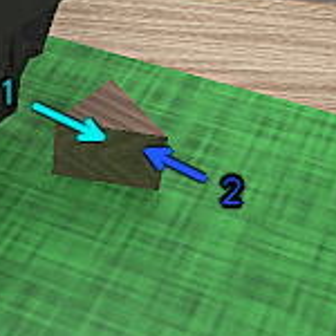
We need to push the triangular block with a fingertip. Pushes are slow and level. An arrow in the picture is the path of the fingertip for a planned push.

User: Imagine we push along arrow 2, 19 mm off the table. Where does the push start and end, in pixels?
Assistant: From (203, 178) to (148, 151)

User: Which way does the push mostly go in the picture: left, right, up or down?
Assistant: left

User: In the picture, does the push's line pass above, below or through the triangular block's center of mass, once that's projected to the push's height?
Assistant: Through it

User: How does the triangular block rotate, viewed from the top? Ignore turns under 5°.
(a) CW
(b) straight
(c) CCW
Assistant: b
